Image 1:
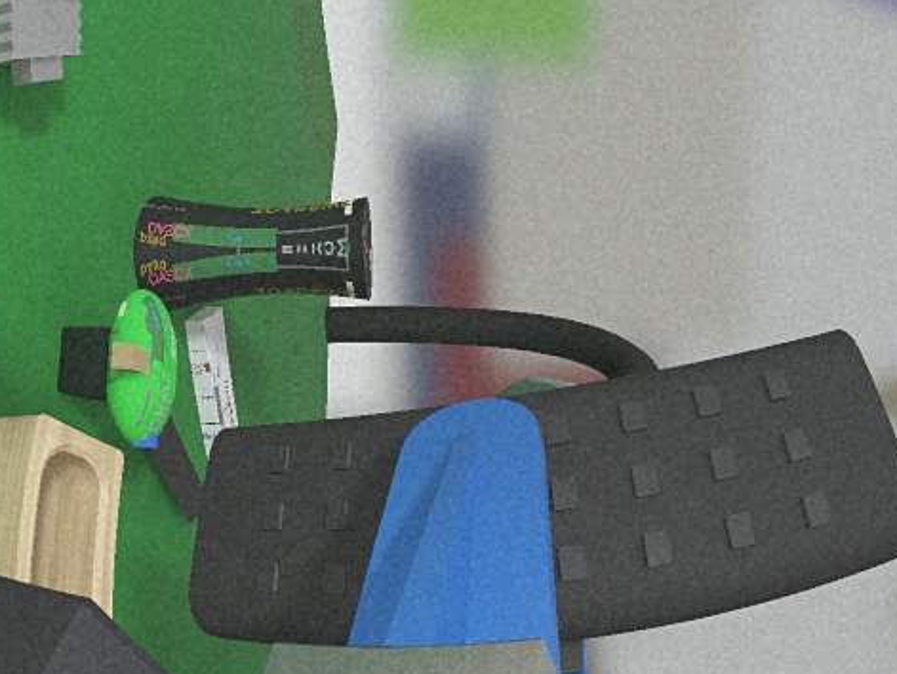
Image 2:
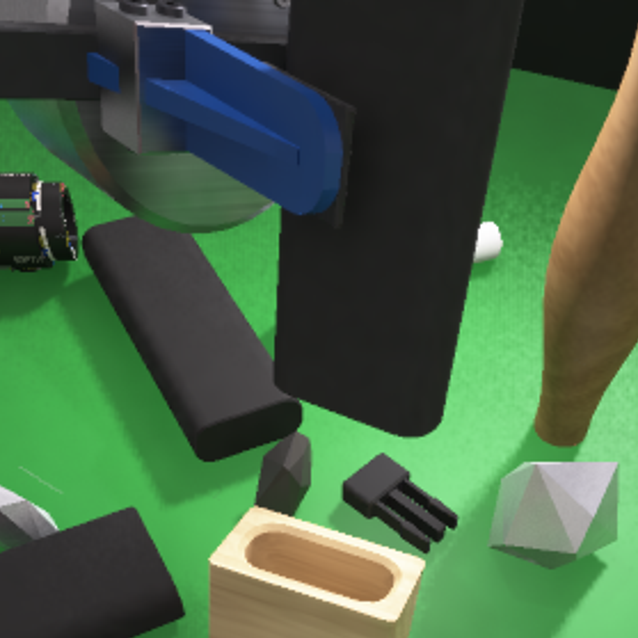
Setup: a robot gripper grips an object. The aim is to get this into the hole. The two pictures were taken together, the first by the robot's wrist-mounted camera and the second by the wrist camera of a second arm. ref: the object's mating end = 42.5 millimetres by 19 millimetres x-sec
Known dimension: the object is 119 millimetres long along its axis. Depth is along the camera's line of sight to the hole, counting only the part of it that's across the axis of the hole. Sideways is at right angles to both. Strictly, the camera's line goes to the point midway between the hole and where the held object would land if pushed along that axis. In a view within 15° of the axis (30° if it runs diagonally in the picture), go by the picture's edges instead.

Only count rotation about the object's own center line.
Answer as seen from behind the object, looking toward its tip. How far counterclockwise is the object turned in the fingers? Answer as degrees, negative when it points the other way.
26
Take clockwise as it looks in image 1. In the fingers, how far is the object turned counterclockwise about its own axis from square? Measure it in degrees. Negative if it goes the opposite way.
26
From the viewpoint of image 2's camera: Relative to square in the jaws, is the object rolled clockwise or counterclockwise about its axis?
Counterclockwise
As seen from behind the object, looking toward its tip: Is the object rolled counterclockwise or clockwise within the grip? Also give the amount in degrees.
Counterclockwise, 26 degrees
